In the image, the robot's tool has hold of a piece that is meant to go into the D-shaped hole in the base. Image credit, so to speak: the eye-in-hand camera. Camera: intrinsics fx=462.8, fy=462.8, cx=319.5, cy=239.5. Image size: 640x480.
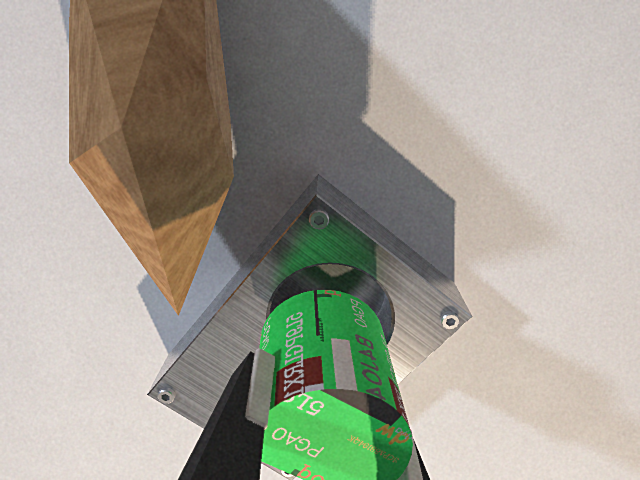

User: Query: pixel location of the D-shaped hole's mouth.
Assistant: (330, 321)

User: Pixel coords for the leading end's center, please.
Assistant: (322, 342)

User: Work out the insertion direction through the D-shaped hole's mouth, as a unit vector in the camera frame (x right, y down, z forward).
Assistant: [0.02, -0.38, 0.93]

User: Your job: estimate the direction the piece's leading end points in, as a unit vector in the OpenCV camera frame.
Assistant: [-0.04, -0.42, 0.91]

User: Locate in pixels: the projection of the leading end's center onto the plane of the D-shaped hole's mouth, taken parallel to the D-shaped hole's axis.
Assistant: (322, 328)

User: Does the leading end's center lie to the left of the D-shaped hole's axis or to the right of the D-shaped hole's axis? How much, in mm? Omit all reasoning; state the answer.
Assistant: left, 2.6 mm

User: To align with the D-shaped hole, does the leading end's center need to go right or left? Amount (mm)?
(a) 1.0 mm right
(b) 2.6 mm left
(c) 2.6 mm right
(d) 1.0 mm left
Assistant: c

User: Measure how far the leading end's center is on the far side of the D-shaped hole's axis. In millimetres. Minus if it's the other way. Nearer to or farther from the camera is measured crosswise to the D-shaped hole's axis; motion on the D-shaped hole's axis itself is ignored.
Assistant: 2.9

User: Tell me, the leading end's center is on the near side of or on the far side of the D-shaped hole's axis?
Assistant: far side

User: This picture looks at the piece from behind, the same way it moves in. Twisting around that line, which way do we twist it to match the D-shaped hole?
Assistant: Clockwise.

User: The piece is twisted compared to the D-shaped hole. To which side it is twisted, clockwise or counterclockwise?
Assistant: Counterclockwise

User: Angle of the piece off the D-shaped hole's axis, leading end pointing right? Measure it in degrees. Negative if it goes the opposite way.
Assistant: -4

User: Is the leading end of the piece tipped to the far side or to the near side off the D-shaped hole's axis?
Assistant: near side

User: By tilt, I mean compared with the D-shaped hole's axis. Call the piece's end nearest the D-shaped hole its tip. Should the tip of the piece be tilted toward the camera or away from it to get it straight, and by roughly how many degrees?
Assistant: Away from the camera, 3°

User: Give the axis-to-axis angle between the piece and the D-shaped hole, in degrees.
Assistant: 5°
